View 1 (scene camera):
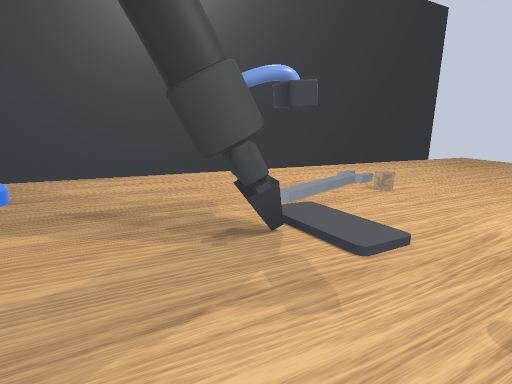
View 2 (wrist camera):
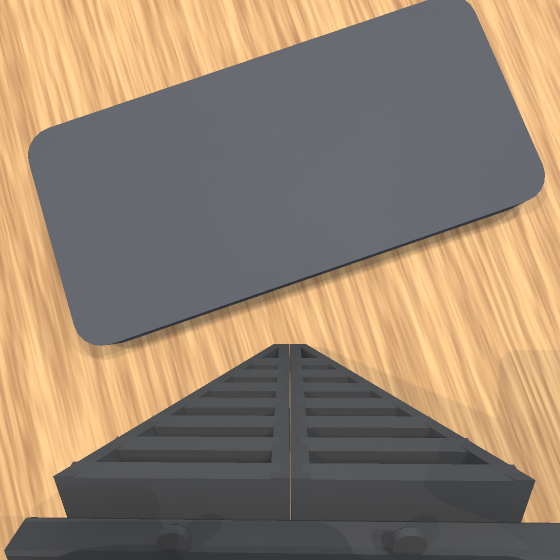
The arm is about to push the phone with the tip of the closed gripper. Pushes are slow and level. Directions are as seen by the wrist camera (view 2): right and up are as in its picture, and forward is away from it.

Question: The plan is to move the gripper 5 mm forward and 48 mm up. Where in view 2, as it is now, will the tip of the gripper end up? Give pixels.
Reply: [290, 203]

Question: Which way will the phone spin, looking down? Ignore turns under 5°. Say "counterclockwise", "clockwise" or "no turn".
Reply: no turn

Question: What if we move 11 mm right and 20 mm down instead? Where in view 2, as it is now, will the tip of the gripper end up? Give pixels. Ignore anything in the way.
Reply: [325, 432]

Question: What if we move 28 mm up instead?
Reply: [289, 269]

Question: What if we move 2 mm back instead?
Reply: [290, 364]

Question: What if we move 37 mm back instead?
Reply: [294, 405]
